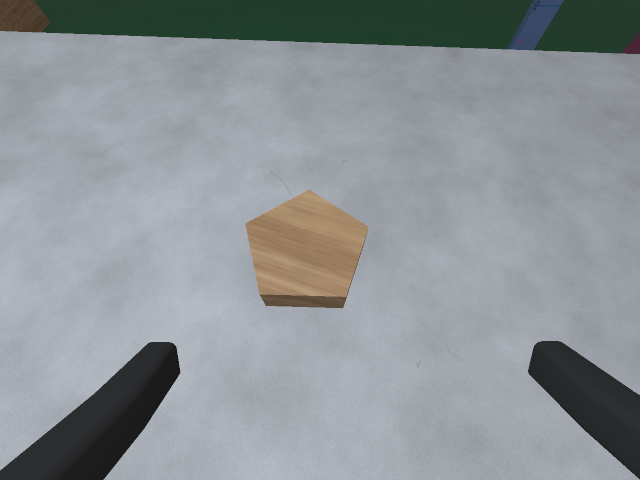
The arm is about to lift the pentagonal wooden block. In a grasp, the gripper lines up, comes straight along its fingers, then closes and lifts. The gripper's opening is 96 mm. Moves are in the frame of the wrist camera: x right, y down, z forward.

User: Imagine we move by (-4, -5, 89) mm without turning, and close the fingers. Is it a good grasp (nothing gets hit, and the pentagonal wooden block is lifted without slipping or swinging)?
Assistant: Yes.

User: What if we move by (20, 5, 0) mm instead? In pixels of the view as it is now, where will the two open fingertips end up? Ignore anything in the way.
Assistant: (250, 380) and (602, 379)

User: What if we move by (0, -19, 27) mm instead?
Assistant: (213, 276) and (478, 275)

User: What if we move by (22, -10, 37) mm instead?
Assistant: (279, 296) and (520, 296)

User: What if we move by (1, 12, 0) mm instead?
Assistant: (181, 403) and (534, 402)

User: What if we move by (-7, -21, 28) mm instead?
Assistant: (195, 271) and (457, 271)

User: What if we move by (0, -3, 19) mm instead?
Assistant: (205, 327) and (491, 327)

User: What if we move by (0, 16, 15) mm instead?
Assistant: (201, 390) and (497, 389)
